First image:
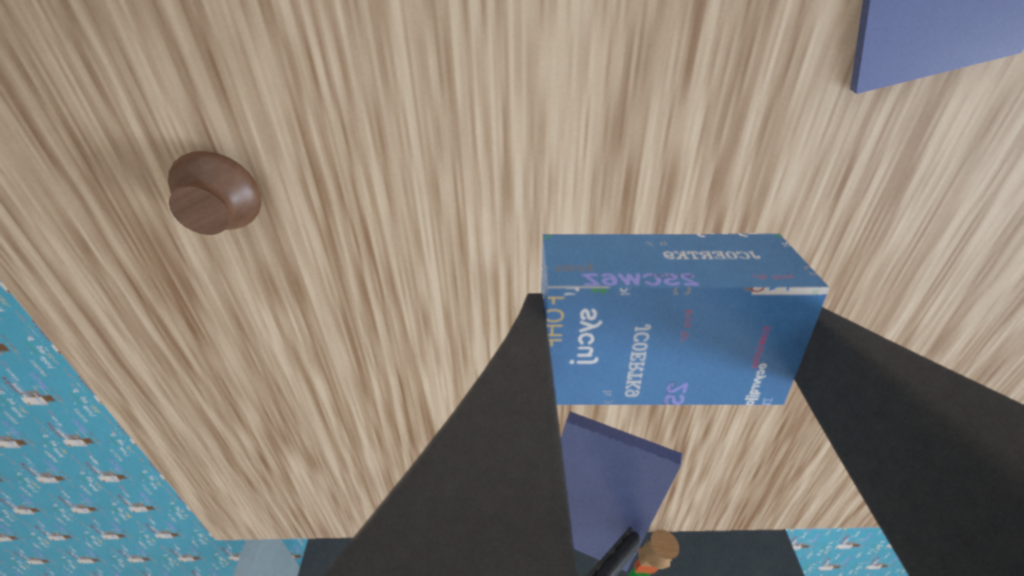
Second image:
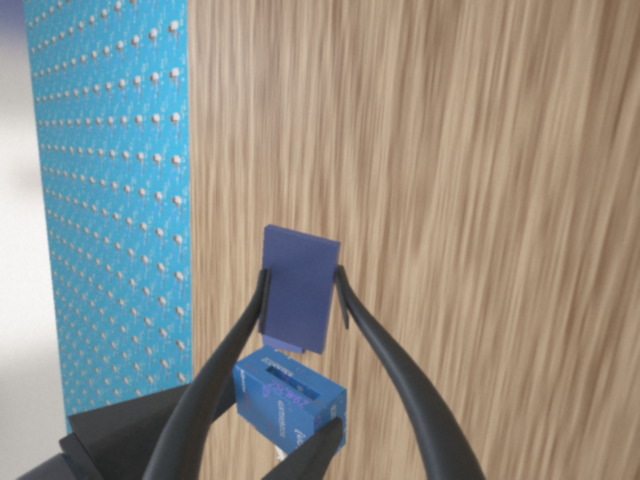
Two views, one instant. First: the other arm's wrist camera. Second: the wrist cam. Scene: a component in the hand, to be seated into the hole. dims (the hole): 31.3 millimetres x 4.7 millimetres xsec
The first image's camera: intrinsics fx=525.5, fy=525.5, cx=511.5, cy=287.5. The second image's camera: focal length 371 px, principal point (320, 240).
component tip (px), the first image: (623, 436)
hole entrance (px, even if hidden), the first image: (633, 376)
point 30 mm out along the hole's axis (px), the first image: (620, 458)
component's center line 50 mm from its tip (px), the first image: (581, 542)
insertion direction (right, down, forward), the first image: [0.00, -0.84, -0.55]
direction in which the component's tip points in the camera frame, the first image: [0.15, -0.82, -0.55]
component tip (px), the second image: (290, 341)
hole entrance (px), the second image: (291, 381)
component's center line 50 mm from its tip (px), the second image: (301, 238)
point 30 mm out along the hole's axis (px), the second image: (289, 324)
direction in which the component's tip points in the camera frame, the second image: [-0.12, 0.91, 0.40]
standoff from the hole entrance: 21 mm
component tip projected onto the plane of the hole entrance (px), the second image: (292, 381)
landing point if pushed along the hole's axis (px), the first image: (633, 375)

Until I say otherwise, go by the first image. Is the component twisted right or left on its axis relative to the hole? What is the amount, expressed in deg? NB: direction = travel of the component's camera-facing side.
left, 20.1°

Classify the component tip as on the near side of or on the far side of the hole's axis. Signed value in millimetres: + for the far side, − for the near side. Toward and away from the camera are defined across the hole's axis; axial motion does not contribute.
0

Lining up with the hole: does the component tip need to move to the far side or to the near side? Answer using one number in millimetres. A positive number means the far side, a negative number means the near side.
0

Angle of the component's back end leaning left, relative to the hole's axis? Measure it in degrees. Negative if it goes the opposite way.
8.6

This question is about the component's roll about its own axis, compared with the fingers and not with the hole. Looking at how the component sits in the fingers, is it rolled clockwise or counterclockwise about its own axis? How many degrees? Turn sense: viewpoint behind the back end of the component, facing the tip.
clockwise, 24.8°
